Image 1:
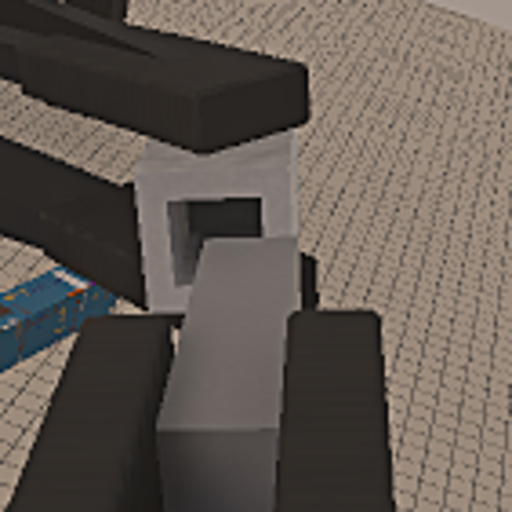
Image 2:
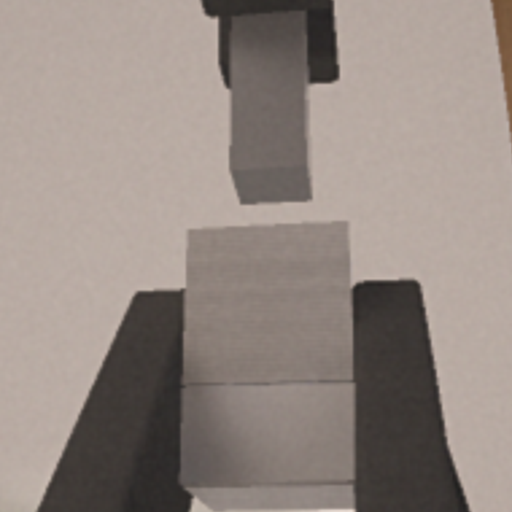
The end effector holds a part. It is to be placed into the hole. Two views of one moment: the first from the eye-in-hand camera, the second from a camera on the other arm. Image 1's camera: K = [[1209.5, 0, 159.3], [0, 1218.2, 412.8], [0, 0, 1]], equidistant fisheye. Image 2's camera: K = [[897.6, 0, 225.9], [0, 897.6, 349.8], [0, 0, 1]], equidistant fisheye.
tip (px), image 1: (253, 280)
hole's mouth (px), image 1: (216, 242)
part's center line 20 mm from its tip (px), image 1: (236, 393)
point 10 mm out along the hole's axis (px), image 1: (207, 286)
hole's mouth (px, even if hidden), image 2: (275, 257)
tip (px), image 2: (272, 186)
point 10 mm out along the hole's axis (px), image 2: (274, 170)
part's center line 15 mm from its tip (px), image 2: (271, 73)
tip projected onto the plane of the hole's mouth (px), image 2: (273, 274)
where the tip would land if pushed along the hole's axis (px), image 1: (259, 234)
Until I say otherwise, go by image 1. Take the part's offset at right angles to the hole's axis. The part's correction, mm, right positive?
-4.0 mm
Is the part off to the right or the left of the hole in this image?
The right
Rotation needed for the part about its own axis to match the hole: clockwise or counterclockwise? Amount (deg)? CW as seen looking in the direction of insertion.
0°
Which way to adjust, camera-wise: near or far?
Far.
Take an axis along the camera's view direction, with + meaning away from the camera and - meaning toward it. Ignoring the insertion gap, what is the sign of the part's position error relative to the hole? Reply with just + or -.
-
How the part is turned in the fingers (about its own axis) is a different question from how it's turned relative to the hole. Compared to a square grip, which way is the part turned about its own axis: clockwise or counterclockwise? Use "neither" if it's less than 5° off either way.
neither
